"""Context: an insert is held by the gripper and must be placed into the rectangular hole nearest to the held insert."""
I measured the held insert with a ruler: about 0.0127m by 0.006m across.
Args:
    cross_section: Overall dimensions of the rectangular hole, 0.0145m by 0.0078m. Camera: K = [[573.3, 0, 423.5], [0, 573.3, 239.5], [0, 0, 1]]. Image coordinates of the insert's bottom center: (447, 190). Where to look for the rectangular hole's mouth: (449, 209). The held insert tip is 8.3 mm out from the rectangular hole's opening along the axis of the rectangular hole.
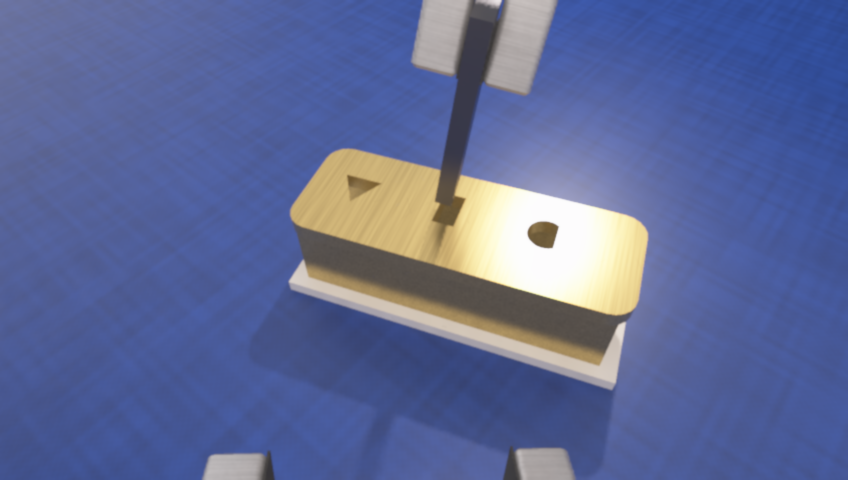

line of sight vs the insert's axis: 40 degrees
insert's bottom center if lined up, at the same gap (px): (449, 193)
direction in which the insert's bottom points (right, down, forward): [-0.10, 0.56, 0.82]
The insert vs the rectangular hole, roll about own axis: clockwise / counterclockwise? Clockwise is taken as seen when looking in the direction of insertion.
counterclockwise
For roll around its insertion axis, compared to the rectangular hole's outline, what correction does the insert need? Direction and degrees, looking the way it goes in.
Clockwise 5°
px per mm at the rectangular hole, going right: 2.8
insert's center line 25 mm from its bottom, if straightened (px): (449, 134)
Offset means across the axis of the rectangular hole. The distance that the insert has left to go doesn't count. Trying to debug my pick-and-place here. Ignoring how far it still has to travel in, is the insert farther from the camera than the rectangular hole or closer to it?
Farther
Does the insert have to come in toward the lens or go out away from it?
in
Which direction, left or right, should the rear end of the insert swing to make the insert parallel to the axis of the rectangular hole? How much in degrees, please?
7 degrees left
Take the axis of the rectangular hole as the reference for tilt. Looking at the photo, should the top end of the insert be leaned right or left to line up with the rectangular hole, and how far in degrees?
Left, 7°
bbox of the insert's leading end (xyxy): [434, 175, 459, 206]
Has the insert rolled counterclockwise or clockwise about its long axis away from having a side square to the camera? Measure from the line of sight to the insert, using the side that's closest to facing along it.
clockwise
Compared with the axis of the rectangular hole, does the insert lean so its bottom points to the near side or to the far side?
far side
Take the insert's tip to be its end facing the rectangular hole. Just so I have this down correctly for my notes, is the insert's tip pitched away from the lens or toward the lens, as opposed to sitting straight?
Away
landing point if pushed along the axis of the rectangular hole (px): (446, 207)
